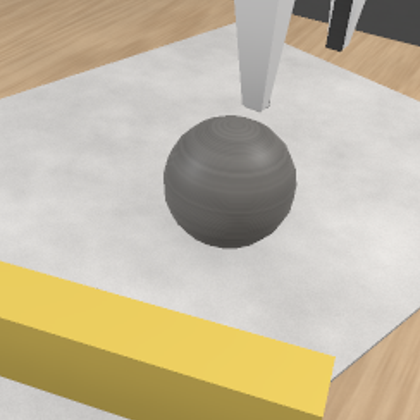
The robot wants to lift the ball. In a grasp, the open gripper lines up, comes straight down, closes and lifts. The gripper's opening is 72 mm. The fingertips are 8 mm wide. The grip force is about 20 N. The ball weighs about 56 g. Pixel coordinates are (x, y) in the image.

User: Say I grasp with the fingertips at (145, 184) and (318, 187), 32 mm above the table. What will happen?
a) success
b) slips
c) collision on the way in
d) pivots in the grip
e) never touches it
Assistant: a
